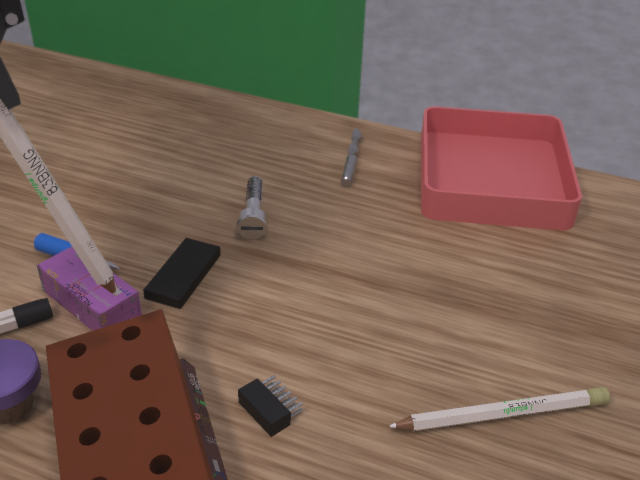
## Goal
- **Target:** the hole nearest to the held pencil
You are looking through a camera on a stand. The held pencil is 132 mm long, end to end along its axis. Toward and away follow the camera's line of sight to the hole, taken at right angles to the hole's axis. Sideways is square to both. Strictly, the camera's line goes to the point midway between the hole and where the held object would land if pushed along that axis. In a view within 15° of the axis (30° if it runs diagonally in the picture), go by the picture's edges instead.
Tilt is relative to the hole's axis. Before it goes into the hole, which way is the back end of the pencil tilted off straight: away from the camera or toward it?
The back end is tilted 5° away from the camera.
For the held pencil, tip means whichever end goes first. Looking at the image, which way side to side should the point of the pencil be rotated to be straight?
Left
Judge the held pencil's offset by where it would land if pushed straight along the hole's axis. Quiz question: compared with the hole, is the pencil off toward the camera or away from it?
Toward it
